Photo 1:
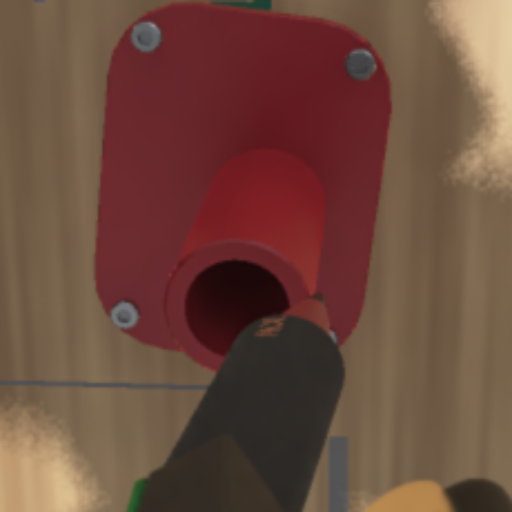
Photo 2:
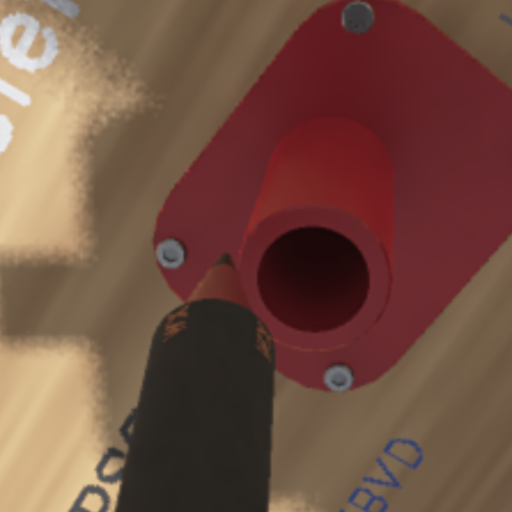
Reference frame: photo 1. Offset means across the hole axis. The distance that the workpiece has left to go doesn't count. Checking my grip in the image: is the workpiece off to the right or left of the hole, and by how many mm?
Right, 9 mm
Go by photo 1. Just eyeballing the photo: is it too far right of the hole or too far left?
It's too far right.
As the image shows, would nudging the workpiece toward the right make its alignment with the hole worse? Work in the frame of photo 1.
Yes
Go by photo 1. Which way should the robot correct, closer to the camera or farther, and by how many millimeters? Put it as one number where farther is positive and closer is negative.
+4 mm
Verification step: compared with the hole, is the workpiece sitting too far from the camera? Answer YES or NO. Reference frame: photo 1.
NO
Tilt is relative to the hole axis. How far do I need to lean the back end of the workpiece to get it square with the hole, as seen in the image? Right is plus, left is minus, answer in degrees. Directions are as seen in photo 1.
5.8°
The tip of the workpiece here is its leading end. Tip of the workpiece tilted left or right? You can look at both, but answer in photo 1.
Right
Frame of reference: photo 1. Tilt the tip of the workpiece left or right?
Left
